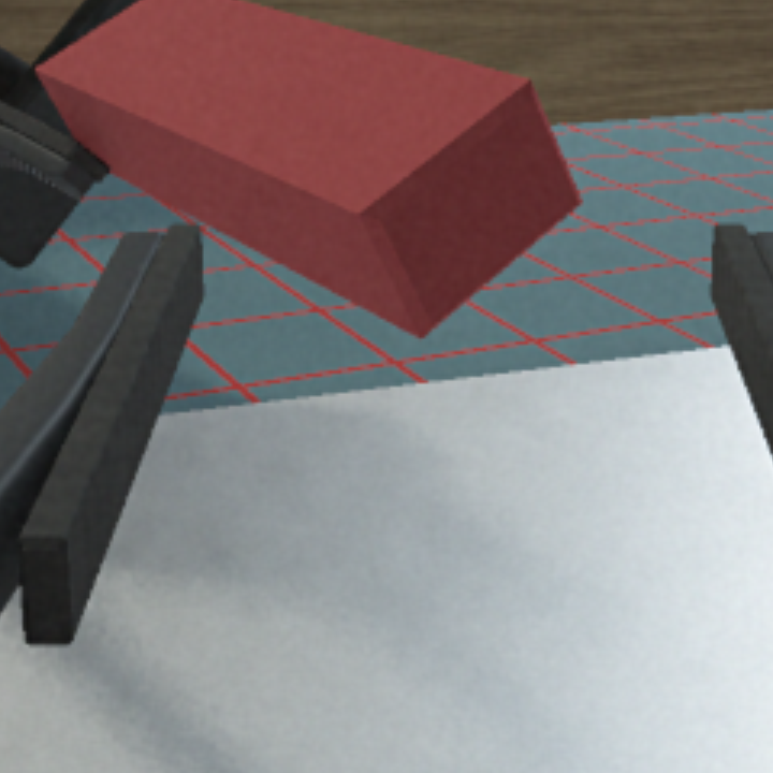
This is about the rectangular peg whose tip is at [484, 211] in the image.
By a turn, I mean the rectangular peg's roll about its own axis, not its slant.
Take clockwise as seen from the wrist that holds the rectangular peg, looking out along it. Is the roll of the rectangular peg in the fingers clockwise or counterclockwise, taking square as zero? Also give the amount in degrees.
19° counterclockwise
